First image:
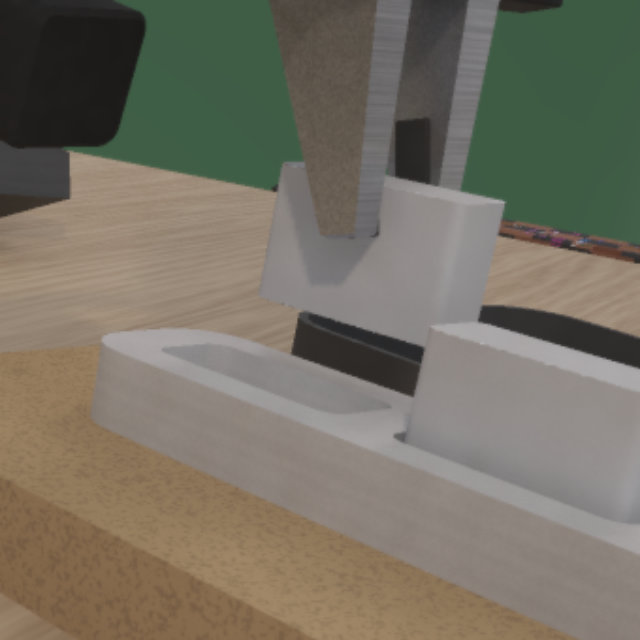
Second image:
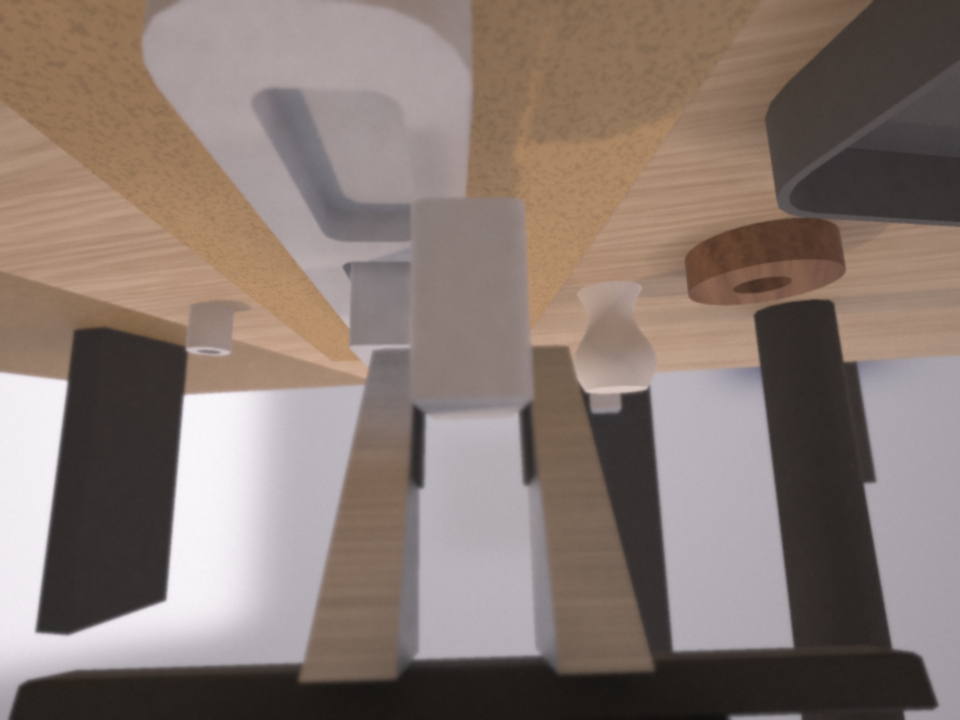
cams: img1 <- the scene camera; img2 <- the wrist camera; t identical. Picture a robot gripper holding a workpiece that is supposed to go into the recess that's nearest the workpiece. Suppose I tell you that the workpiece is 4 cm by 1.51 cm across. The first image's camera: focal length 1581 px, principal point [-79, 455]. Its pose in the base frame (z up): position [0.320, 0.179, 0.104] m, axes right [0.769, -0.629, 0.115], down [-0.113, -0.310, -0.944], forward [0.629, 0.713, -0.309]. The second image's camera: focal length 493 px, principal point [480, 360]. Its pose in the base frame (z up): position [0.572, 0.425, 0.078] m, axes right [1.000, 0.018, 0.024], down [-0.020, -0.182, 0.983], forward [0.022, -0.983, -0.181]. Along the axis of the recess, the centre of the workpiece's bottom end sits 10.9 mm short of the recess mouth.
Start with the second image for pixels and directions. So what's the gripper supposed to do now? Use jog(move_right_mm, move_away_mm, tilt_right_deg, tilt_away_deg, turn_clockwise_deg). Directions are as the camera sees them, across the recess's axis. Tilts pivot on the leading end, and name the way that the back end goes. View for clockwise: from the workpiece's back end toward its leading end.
jog(-18.7, -2.0, 0, 0, 3)
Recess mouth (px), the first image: [272, 376]
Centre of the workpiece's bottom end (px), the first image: [361, 318]
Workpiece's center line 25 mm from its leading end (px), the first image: [389, 186]
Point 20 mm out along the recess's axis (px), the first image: [292, 270]
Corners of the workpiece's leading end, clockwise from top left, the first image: [253, 295], [301, 291], [477, 343], [431, 349]
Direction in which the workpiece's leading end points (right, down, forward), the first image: [-0.11, 0.94, 0.31]
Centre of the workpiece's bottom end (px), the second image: [469, 257]
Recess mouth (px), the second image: [354, 185]
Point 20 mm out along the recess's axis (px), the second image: [352, 304]
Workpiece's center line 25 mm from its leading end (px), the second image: [472, 406]
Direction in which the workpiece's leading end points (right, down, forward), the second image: [-0.02, -0.98, 0.18]
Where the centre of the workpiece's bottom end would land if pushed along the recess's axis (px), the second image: [467, 197]
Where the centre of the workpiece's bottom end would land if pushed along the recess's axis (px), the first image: [350, 374]
